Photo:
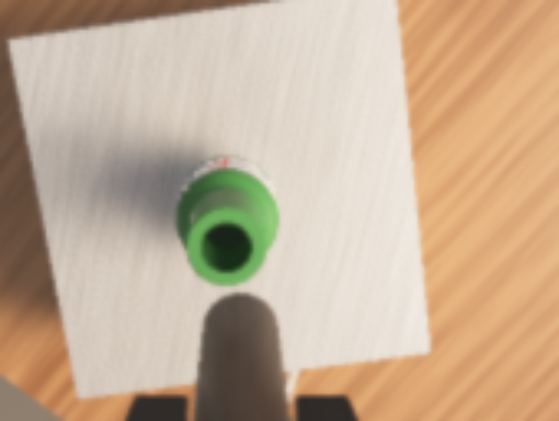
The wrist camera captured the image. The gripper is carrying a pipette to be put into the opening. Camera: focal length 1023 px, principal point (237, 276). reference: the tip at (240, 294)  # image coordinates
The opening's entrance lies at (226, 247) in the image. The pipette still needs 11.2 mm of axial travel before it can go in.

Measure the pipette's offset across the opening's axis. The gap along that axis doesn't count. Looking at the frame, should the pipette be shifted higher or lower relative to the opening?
Higher
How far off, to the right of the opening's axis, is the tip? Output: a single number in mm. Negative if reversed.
2.6
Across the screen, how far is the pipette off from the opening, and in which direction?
2.6 mm to the right
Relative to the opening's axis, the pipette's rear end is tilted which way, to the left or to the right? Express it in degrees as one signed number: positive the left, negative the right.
0
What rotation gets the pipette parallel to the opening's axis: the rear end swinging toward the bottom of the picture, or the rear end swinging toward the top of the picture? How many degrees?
0°
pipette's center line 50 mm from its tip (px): (240, 392)
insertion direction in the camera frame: [0.00, -0.26, 0.96]
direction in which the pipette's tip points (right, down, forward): [0.00, -0.26, 0.96]
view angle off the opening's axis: 14°
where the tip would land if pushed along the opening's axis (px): (239, 278)
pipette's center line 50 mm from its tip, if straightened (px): (241, 393)
